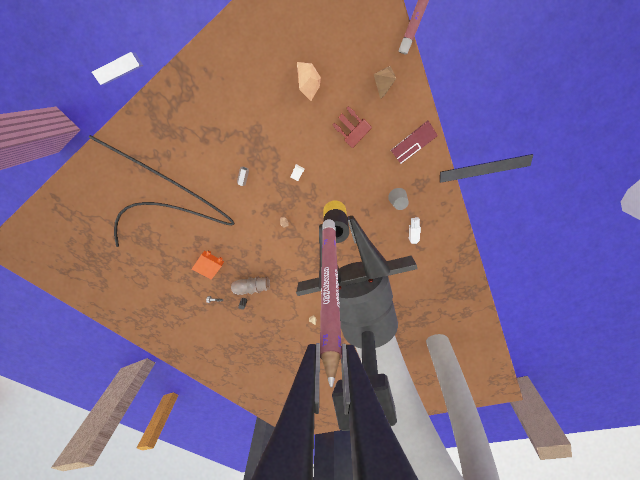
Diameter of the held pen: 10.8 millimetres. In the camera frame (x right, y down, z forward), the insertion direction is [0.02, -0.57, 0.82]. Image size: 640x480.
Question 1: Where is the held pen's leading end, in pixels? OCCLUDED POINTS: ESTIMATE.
[328, 224]

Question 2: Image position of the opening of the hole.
[336, 232]

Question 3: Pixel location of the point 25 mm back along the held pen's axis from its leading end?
[329, 240]

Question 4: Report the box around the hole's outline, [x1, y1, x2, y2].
[329, 226, 343, 238]

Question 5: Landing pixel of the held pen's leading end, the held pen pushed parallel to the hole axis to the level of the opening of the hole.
[328, 222]

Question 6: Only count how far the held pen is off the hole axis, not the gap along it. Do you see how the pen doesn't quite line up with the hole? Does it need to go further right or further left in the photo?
It needs to go further right.

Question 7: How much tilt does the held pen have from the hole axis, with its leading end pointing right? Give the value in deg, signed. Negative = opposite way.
1

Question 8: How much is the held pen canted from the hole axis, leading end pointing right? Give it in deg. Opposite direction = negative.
1

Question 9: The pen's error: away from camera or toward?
Toward the camera.

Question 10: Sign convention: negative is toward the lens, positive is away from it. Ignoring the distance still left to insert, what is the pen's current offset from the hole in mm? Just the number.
-10.7

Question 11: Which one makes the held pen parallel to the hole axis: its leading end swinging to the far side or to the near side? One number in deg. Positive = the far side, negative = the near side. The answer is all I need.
1

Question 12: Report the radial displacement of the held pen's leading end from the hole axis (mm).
12.3
